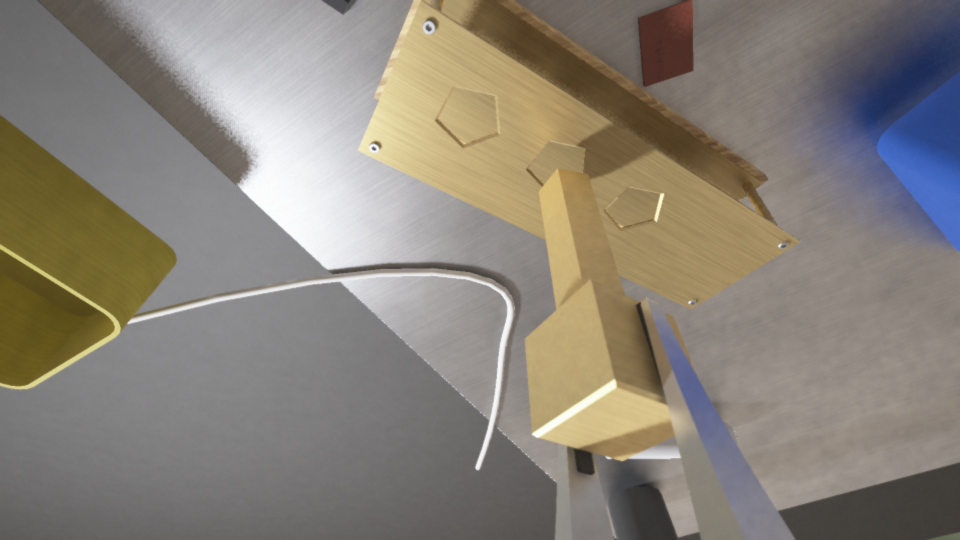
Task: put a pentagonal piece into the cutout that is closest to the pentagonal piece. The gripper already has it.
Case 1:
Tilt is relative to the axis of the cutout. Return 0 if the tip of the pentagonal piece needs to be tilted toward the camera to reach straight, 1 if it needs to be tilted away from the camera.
0

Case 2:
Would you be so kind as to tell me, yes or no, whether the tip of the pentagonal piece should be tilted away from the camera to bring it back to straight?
No

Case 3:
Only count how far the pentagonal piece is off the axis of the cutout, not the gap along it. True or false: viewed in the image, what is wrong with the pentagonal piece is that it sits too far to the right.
True

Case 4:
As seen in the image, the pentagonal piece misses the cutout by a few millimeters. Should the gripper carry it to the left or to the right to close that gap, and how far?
To the left, 1.4 mm

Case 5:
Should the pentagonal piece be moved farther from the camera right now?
No

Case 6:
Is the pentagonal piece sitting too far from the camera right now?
Yes

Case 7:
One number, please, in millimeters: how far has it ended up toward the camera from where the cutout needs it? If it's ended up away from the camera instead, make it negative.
-4.5 mm

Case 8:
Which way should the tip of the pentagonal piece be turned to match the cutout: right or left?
Right

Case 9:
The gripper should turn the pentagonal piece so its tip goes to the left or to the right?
So the tip goes to the right.
